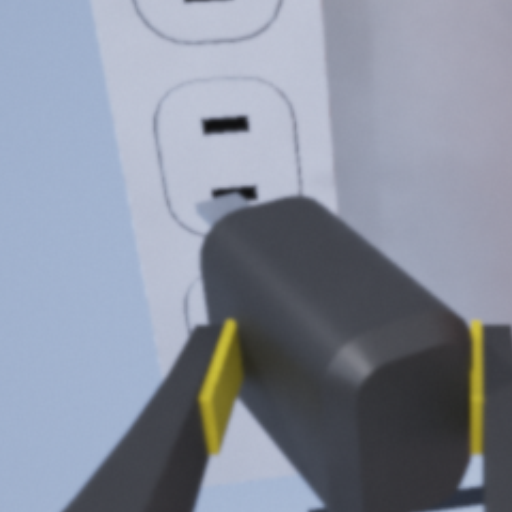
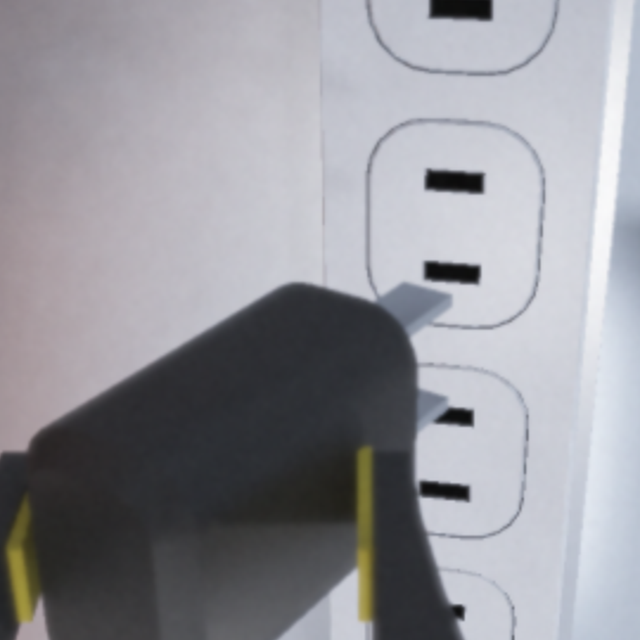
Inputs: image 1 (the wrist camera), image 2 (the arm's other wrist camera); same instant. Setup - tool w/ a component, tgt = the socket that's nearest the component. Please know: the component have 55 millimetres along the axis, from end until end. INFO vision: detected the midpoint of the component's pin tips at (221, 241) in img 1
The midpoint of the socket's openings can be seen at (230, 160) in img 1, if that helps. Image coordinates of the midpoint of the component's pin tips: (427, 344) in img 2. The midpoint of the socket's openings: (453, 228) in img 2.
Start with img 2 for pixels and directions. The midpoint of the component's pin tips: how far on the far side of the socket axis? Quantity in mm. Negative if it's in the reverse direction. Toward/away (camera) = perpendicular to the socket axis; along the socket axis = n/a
0.3

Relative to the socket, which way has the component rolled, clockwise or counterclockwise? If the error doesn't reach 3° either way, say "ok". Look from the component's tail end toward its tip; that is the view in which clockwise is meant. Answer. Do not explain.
ok

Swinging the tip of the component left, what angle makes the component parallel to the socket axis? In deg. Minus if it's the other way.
20

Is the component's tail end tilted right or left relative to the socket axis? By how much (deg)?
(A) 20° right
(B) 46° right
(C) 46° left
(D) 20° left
D
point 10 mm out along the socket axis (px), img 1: (231, 184)
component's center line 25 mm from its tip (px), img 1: (295, 316)
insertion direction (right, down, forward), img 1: [-0.20, -0.53, 0.83]
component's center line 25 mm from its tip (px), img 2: (300, 439)
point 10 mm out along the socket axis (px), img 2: (441, 258)
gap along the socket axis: 32.0 mm
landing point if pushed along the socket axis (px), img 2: (467, 235)
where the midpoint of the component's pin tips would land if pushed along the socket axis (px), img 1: (218, 156)

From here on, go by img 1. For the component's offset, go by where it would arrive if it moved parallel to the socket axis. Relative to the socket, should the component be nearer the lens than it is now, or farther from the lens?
Farther
